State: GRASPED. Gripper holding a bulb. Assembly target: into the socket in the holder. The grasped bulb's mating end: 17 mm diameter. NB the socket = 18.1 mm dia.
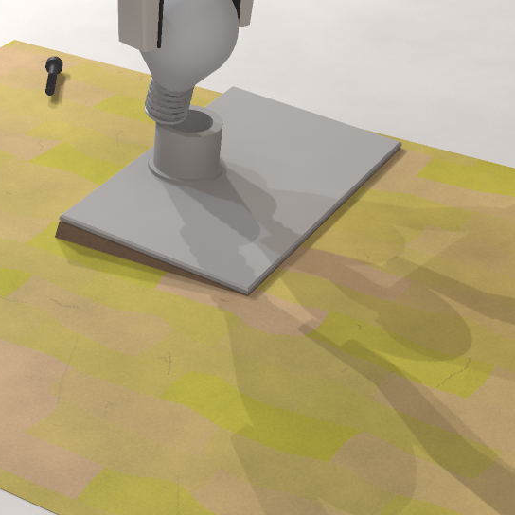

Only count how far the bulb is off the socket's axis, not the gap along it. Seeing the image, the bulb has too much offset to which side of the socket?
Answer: The left

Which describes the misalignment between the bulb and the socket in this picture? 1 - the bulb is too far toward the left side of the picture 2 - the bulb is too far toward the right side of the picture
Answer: 1

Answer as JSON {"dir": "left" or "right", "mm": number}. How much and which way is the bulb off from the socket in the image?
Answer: {"dir": "left", "mm": 9}

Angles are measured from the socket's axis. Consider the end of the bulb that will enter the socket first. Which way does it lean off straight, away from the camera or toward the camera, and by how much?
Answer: Away from the camera, 8°

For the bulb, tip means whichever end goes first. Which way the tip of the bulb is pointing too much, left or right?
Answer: It points too much to the left.

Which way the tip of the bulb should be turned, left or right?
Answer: It should be turned to the right.

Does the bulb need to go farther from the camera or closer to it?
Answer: Closer to the camera, by 2 mm.
